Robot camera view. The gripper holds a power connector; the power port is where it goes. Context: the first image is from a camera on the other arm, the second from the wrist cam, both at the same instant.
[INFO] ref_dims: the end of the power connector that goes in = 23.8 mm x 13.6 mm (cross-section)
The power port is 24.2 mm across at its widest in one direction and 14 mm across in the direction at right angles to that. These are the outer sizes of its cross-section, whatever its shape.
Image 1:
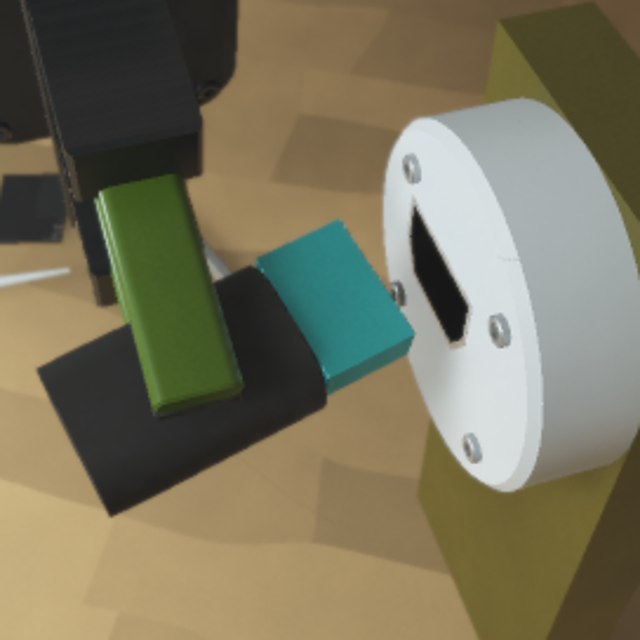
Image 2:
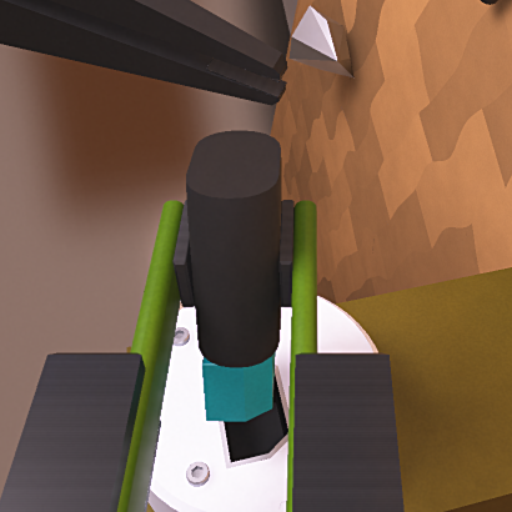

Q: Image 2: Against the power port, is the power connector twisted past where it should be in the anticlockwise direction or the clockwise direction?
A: clockwise
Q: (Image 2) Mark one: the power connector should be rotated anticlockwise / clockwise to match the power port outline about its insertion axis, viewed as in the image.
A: anticlockwise
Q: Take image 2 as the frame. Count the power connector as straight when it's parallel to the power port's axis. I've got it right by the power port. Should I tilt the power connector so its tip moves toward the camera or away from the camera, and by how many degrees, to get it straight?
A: Tip away from the camera, 13°
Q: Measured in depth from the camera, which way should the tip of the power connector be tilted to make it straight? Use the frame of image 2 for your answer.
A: Away from the camera
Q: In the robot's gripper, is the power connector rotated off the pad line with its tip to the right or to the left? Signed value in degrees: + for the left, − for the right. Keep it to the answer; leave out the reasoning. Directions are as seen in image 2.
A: 1
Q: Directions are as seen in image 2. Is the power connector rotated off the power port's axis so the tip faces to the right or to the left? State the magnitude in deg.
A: left, 3°
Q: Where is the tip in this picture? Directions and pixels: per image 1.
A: (372, 292)
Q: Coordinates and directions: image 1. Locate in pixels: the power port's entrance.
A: (436, 280)
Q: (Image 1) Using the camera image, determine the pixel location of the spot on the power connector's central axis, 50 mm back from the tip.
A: (101, 428)
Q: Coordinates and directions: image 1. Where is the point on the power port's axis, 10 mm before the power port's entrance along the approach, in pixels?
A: (380, 293)
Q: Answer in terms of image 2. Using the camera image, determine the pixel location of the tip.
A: (243, 379)
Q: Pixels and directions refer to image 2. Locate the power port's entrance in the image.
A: (251, 406)
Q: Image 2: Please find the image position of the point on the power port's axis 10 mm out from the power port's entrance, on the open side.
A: (249, 383)
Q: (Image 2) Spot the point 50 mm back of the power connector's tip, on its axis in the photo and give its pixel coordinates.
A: (236, 184)
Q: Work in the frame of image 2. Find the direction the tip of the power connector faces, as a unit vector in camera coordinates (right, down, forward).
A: [-0.02, 0.87, 0.49]
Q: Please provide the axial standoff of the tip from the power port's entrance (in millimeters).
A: 12 mm
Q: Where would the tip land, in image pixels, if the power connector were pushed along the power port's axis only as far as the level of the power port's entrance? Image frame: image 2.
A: (247, 406)
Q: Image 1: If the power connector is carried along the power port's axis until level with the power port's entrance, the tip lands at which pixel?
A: (437, 277)
